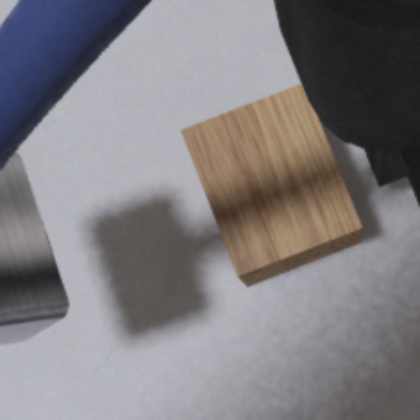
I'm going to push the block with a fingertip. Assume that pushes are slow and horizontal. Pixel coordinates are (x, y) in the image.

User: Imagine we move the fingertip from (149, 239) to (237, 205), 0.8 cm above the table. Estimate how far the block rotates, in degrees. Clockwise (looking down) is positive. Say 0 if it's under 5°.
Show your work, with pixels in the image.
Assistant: In the image, it goes mostly right.
The center of mass is at (274, 188). Projected to the push's height, it's at (276, 192).
The push's line passes through the center of mass.
Pushing right, through the center of mass, slides it with almost no turn.
Answer: 0
